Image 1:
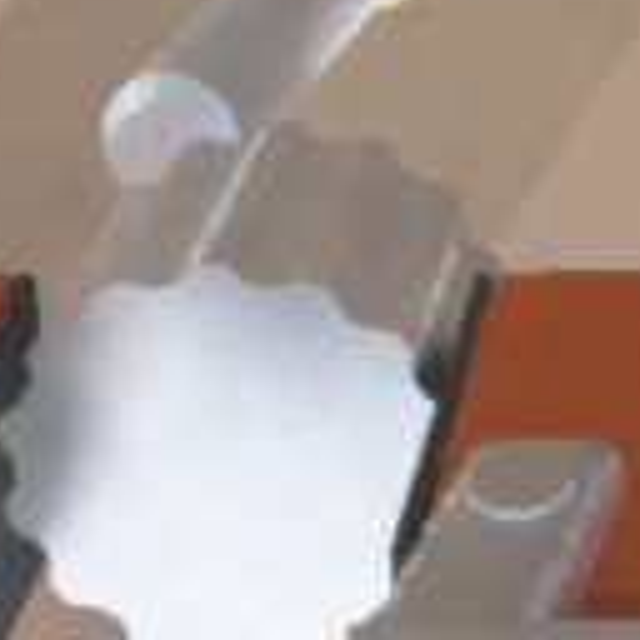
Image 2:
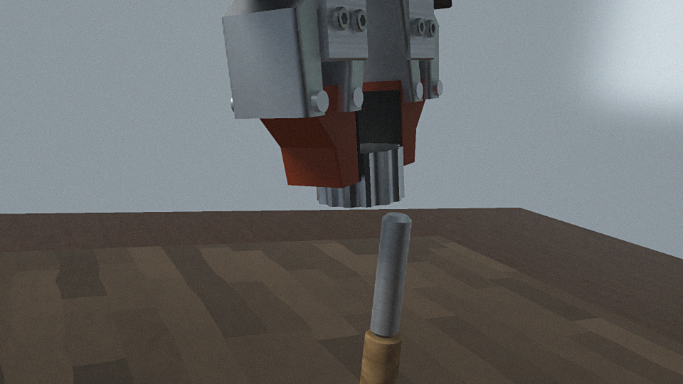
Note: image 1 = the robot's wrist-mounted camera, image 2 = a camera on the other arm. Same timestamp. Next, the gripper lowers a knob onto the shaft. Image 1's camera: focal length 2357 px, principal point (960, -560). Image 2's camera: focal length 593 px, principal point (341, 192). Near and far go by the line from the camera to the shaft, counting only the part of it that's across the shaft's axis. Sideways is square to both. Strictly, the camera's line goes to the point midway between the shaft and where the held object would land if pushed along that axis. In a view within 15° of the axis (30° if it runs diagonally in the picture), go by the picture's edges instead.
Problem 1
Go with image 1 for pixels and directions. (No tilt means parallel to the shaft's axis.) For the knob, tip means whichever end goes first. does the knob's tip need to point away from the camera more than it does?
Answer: yes

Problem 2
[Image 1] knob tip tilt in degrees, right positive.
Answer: -8

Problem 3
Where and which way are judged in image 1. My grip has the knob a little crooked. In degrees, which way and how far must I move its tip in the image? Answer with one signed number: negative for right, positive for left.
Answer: -8°

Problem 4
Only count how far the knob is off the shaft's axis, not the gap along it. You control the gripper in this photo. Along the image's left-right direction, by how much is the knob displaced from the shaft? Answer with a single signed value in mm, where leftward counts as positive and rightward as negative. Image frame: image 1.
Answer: -11.9 mm
